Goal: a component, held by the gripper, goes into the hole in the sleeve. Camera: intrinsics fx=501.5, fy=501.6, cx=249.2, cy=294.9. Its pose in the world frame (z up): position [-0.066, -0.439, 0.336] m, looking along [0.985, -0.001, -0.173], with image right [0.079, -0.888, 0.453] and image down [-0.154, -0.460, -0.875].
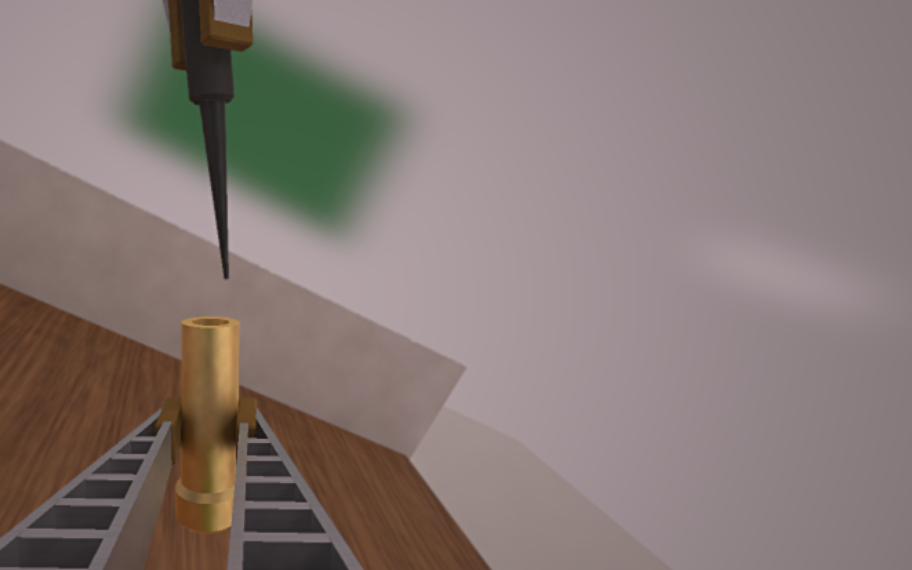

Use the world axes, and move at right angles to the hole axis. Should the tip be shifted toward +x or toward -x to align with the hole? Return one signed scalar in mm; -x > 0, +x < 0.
-1.4
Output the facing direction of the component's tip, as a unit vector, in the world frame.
[0.05, -0.51, -0.86]
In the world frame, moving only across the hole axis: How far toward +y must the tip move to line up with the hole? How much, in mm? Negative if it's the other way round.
3.7
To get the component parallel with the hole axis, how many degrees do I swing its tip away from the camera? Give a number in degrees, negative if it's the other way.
-3
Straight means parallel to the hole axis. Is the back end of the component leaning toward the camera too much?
Yes
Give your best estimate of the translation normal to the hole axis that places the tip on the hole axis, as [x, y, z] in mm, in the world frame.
[1.4, 3.7, -1.8]
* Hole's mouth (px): [210, 321]
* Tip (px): [226, 278]
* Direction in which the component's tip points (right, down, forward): [0.07, 0.98, 0.20]
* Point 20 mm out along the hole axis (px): [211, 245]
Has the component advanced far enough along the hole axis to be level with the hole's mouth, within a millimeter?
No
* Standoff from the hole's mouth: 11.6 mm
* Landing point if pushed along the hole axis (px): [225, 323]
